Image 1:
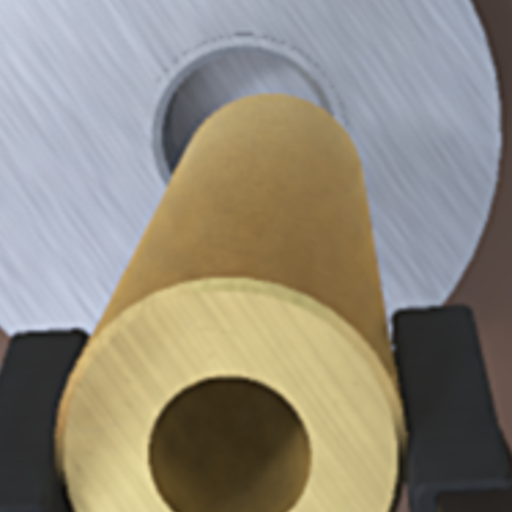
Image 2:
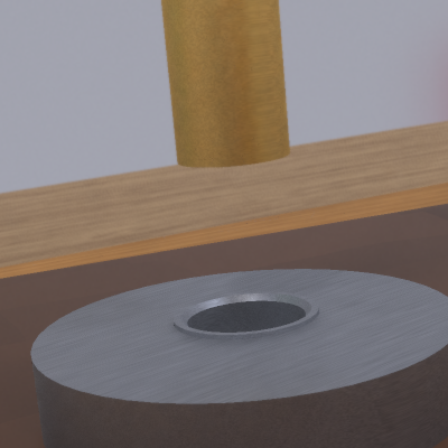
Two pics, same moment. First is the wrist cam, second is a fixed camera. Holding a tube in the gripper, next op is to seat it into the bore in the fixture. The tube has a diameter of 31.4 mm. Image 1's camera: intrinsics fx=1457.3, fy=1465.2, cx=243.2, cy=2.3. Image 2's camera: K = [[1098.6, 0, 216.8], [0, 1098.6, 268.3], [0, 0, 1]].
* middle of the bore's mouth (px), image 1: (243, 138)
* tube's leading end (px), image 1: (271, 185)
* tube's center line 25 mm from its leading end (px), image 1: (266, 217)
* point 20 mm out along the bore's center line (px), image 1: (238, 156)
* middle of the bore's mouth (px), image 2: (245, 311)
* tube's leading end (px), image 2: (233, 157)
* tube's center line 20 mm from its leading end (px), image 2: (227, 84)
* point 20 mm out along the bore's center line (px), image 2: (239, 242)
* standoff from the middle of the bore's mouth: 42.6 mm
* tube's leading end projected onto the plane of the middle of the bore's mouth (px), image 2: (246, 304)
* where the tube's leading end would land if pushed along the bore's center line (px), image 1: (278, 142)
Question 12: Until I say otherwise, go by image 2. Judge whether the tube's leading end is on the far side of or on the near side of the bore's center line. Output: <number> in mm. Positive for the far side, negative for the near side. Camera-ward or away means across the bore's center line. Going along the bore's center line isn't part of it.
6.9
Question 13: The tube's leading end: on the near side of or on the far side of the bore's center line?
far side
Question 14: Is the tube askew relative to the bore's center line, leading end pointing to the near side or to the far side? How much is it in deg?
0 deg
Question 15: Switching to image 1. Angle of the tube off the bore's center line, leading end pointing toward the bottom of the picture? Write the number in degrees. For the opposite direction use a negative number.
0
